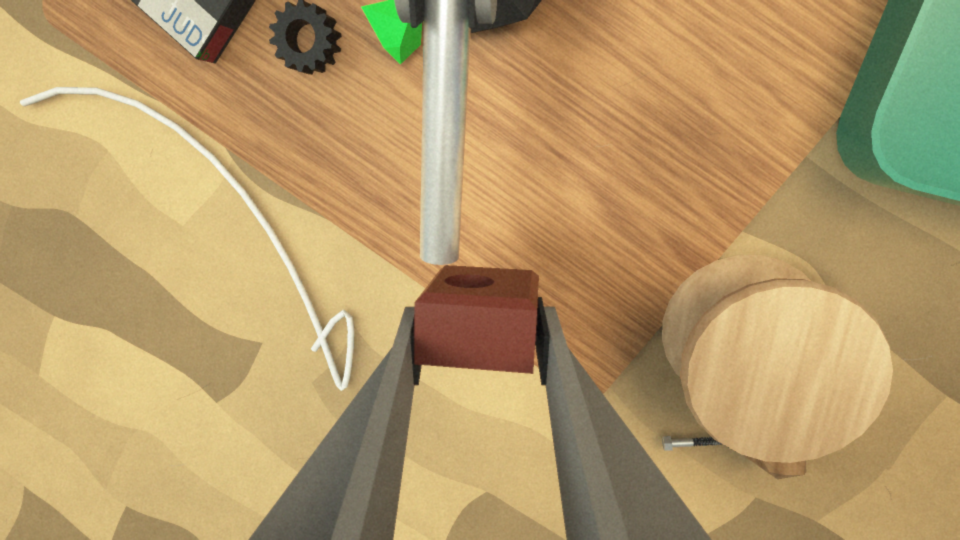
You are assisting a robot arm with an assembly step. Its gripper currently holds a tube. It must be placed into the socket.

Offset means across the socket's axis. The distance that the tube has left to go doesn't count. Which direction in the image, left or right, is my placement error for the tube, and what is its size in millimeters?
Left, 7.0 mm

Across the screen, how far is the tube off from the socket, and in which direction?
7.0 mm to the left

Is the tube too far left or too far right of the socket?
left

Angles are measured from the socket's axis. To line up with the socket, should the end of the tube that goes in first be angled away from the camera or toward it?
toward

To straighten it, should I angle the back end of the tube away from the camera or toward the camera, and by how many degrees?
Away from the camera, 11 degrees

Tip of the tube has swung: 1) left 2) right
1
